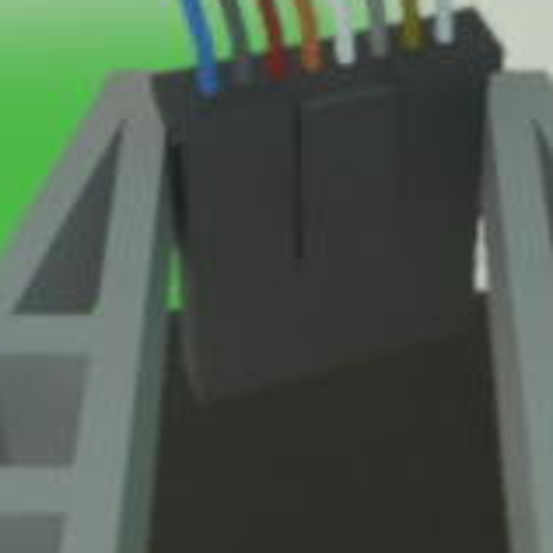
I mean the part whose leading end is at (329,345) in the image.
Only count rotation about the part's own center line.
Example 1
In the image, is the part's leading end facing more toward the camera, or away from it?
away
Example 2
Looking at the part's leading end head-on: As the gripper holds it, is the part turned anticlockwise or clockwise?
clockwise
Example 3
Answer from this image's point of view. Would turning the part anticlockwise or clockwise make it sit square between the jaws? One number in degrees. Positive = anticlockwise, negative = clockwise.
-19
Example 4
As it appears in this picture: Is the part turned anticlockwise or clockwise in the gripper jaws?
anticlockwise
